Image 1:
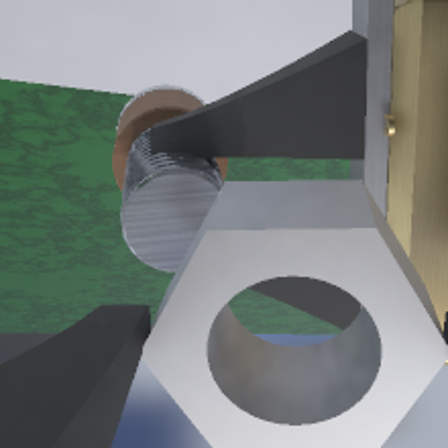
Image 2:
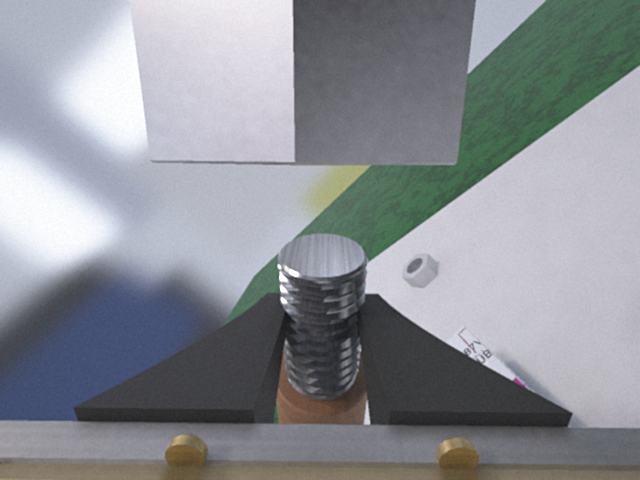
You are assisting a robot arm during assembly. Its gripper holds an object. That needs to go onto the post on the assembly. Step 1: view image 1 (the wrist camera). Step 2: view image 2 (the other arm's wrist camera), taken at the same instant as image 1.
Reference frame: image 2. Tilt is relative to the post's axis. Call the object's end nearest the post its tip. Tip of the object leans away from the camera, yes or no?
No

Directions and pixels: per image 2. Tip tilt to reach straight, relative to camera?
13° away from the camera.

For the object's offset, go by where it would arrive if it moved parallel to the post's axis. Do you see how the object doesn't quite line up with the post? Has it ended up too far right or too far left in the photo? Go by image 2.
It's ended up too far left.

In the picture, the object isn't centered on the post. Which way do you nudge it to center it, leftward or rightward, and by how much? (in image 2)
Rightward, 2.9 mm

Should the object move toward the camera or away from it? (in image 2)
away
